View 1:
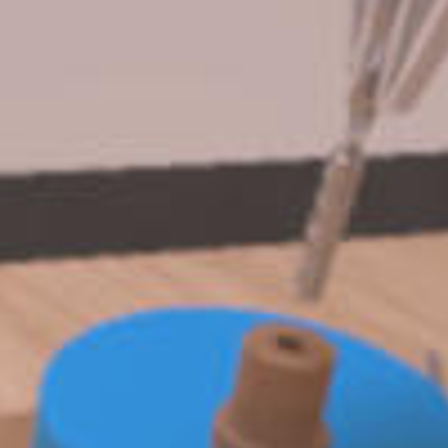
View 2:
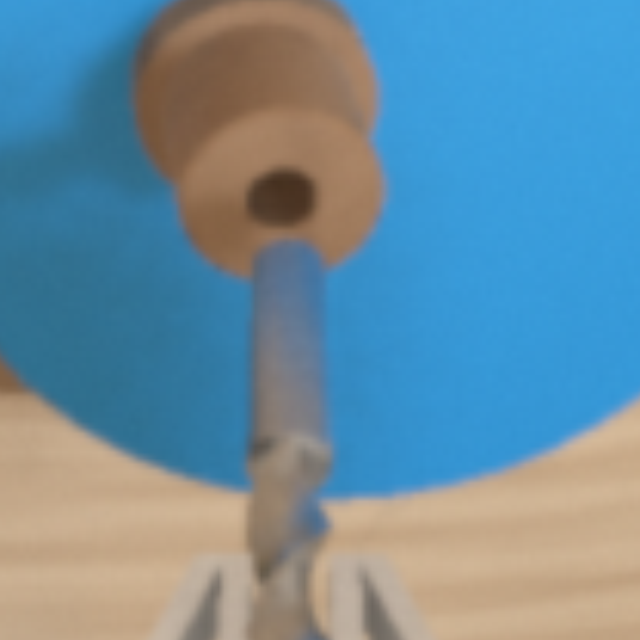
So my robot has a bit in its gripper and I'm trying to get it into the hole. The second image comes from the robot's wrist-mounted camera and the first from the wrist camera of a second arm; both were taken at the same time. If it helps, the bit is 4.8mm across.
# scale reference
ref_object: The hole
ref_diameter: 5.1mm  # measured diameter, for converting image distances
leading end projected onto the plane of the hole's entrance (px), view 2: [272, 202]
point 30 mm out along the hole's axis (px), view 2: [346, 436]
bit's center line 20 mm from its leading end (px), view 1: [340, 182]
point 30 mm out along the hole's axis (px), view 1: [329, 164]

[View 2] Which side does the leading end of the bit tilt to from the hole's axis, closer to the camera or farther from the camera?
farther

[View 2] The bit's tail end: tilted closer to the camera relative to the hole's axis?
yes

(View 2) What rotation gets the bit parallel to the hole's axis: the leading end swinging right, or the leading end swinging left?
left

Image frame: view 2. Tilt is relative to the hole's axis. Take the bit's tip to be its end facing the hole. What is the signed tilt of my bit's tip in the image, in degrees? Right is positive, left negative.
6.7°
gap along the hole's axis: 9 mm
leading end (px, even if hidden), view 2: [288, 265]
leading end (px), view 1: [305, 295]
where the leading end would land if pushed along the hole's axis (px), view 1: [294, 346]
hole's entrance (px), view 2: [282, 199]
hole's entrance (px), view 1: [290, 344]
